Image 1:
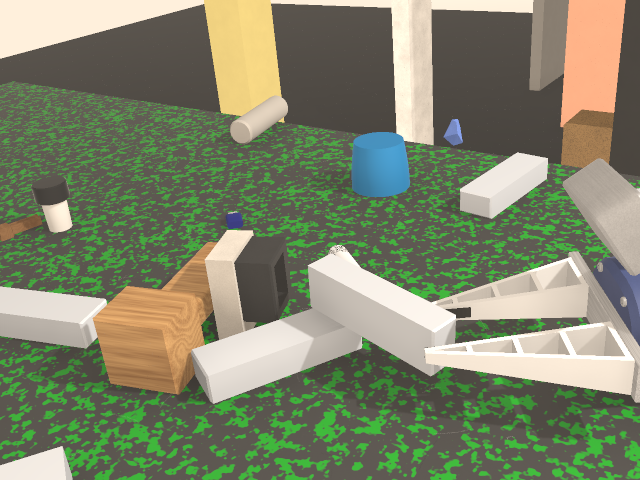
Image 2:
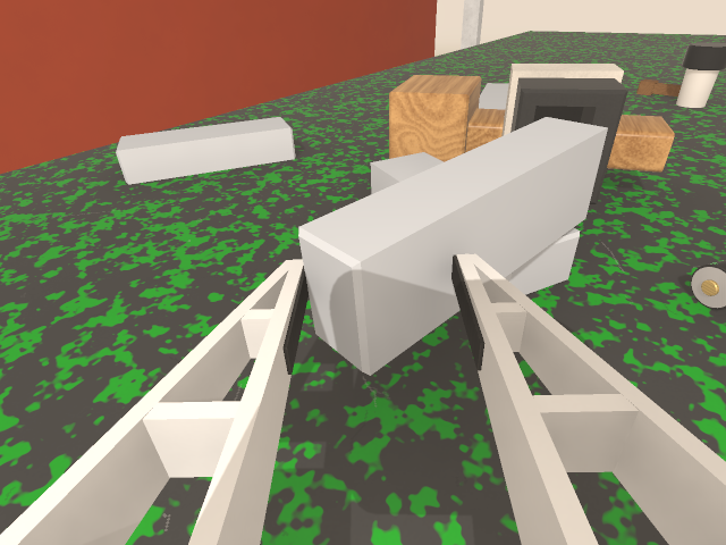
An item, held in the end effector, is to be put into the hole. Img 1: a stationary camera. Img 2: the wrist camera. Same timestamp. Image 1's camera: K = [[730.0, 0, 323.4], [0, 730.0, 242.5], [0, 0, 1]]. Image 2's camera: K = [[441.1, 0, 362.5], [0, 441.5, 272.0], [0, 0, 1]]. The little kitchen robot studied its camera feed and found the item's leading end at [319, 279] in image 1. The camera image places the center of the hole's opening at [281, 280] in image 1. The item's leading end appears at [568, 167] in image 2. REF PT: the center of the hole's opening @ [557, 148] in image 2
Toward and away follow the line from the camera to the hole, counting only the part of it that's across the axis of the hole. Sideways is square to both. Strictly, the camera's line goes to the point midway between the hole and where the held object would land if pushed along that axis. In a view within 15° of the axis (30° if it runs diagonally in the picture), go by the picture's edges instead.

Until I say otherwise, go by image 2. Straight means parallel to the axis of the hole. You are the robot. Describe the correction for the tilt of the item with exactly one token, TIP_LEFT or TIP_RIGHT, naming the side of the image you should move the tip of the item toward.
TIP_LEFT
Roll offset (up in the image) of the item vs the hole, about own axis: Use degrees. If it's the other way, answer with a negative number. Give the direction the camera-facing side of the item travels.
1
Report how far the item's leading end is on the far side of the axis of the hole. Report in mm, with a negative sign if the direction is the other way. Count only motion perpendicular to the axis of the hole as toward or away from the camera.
-1
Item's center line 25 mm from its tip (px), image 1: [348, 294]
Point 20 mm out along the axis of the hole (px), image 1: [312, 281]
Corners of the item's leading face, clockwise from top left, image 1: [308, 265], [328, 255], [331, 292], [310, 303]
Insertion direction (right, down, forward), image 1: [-0.97, -0.03, 0.24]
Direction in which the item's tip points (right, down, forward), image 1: [-0.67, -0.33, 0.66]
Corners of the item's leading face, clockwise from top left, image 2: [551, 120], [604, 130], [584, 212], [537, 198]
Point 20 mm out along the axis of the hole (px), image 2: [563, 167]
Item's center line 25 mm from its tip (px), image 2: [524, 192]
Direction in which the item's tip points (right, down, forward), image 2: [0.75, -0.42, 0.51]
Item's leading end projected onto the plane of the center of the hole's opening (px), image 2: [559, 144]
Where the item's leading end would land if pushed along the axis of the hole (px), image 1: [281, 277]
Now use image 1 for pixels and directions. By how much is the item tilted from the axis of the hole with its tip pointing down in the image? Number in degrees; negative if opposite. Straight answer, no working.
-19
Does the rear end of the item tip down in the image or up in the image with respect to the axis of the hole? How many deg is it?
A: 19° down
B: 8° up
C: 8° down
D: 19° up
A
